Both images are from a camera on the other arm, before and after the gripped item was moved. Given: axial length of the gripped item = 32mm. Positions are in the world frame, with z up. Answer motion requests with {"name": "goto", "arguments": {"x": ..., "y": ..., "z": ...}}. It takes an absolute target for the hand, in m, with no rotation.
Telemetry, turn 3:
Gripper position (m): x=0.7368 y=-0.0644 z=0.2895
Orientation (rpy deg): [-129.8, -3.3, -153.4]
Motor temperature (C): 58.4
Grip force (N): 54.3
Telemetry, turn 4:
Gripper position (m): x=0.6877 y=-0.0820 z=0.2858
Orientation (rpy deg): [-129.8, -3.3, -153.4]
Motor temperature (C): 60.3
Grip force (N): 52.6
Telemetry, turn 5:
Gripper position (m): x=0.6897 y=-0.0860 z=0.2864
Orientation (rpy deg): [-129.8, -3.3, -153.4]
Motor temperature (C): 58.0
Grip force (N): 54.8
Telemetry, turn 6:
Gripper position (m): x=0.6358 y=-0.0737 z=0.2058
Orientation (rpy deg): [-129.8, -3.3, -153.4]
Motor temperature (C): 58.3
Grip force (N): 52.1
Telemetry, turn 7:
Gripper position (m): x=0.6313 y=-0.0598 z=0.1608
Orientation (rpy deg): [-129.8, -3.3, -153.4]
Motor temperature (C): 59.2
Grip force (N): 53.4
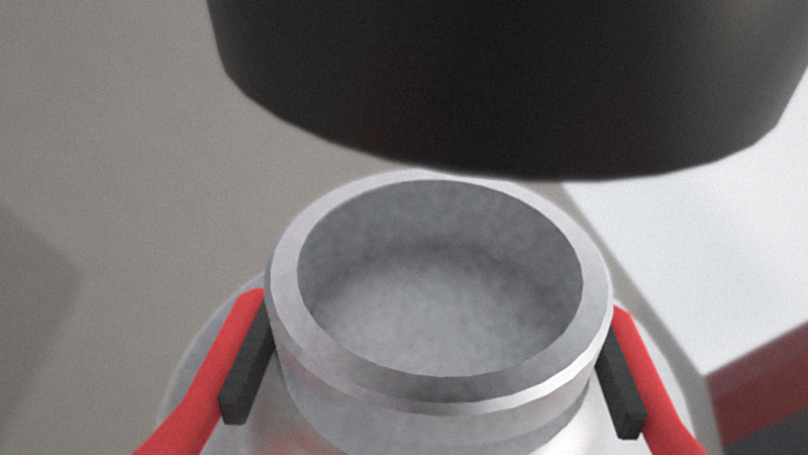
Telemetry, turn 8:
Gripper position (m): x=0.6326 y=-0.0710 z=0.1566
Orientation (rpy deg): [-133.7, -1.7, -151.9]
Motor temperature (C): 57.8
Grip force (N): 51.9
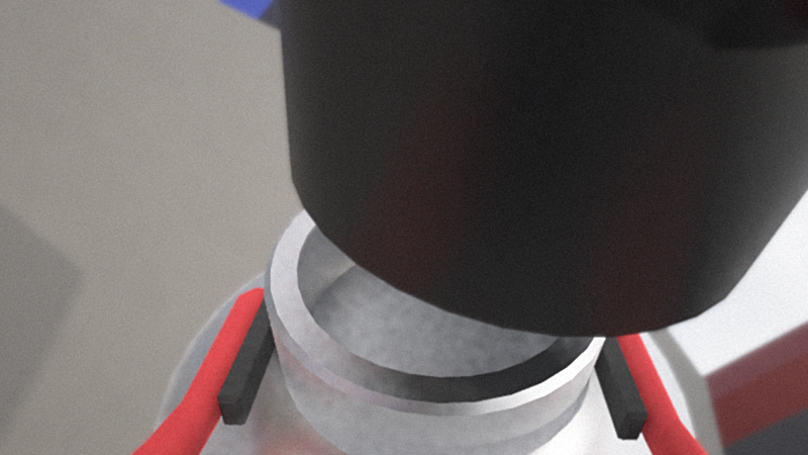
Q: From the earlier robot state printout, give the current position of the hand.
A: x=0.6326 y=-0.0710 z=0.1566
